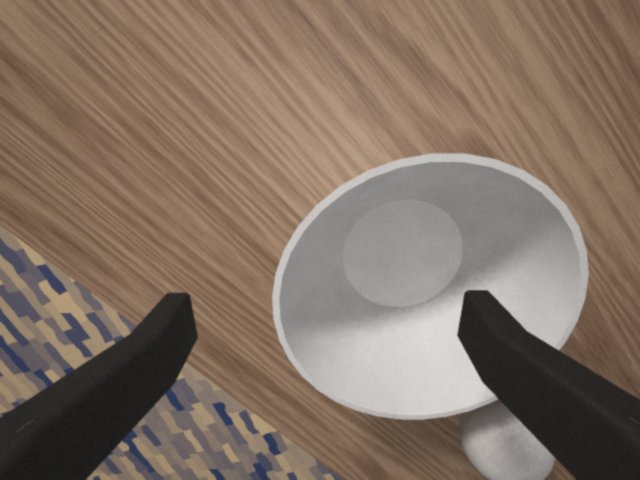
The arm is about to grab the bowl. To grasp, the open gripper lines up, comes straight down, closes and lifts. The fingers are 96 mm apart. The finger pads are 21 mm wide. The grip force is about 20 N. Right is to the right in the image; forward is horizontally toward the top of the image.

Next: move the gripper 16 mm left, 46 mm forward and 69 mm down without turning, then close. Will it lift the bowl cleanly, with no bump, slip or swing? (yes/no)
no

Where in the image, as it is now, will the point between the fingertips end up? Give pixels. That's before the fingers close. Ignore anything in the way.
(293, 152)
